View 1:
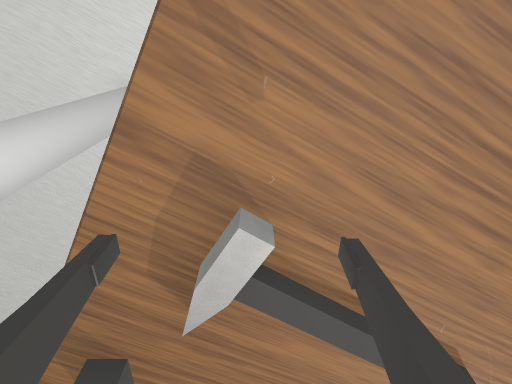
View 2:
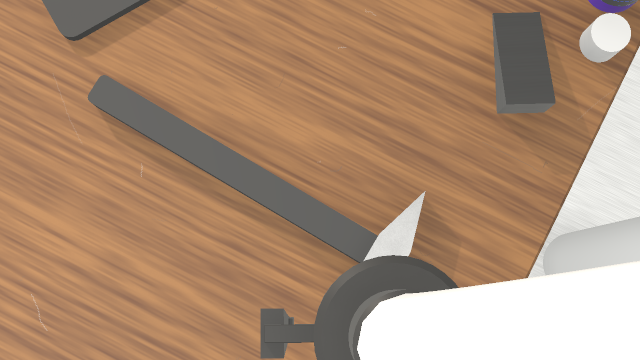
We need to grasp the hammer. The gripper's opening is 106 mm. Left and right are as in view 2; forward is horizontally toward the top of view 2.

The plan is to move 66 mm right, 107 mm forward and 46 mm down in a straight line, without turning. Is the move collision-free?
No.
